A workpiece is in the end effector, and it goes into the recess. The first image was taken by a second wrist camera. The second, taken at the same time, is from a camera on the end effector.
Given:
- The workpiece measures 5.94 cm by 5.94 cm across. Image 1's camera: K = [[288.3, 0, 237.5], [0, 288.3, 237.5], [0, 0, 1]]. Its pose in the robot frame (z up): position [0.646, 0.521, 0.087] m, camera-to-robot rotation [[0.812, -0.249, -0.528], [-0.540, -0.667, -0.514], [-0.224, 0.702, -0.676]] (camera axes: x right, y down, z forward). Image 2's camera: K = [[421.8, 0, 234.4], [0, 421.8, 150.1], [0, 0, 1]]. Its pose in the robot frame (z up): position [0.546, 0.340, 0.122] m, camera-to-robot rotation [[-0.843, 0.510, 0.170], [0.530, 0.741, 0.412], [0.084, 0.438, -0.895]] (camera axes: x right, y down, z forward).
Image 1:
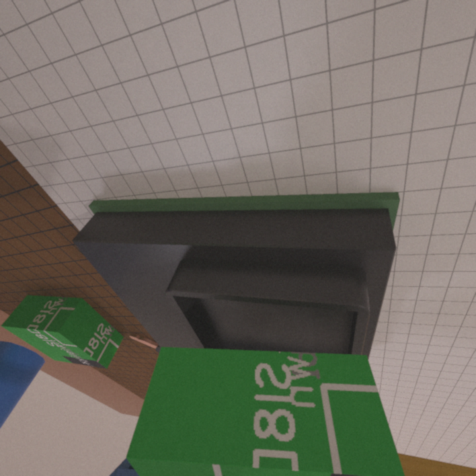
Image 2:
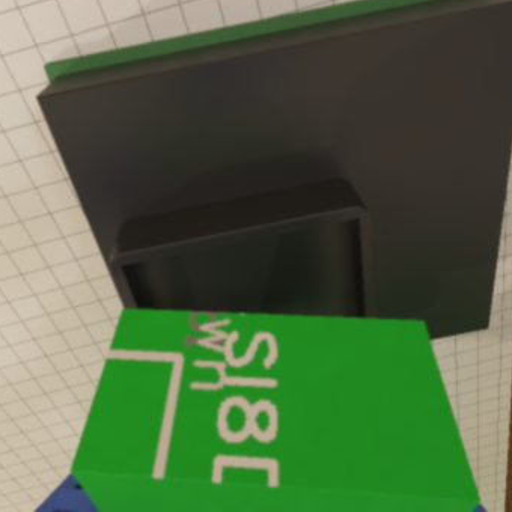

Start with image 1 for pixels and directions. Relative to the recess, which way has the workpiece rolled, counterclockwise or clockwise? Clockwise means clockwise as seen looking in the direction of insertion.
Clockwise
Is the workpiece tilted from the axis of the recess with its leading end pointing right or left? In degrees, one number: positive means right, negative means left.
-8.7
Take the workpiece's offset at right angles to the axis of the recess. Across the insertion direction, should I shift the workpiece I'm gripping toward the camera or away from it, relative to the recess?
I should shift it toward the camera.
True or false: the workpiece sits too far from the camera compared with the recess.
True
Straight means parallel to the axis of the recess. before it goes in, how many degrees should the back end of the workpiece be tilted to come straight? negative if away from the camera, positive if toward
-10.1°
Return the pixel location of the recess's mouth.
(268, 346)
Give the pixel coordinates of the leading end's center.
(260, 399)
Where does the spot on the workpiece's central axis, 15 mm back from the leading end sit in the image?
(260, 450)
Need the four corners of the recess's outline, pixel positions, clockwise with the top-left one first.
(172, 295), (358, 311), (346, 387), (215, 366)
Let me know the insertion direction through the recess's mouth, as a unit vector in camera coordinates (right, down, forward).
[0.22, -0.70, 0.68]
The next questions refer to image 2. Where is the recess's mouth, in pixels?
(258, 326)
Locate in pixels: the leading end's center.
(268, 386)
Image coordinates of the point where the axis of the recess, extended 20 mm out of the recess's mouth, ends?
(270, 394)
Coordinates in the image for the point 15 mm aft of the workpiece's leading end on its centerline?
(267, 460)
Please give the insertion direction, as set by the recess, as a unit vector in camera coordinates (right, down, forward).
[-0.08, -0.44, 0.90]
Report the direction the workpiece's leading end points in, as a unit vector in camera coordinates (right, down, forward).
[0.07, -0.59, 0.81]
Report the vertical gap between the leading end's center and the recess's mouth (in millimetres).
19.0
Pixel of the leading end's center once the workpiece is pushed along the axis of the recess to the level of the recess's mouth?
(257, 322)
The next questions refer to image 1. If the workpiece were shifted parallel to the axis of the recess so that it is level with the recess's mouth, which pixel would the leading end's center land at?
(268, 347)
